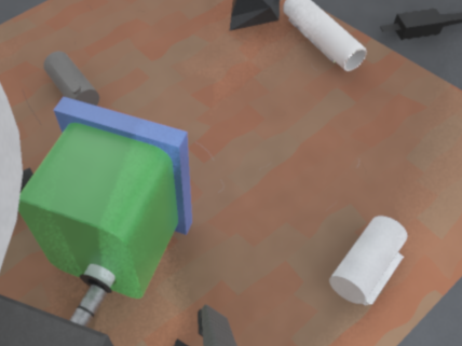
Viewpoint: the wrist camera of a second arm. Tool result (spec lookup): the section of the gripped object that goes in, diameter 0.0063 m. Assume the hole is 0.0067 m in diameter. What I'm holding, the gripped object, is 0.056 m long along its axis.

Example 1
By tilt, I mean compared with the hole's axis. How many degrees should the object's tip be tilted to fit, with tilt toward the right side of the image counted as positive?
-4°
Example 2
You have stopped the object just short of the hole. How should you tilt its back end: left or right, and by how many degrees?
Right, 4°
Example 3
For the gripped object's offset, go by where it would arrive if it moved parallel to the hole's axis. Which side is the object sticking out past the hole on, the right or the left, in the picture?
right
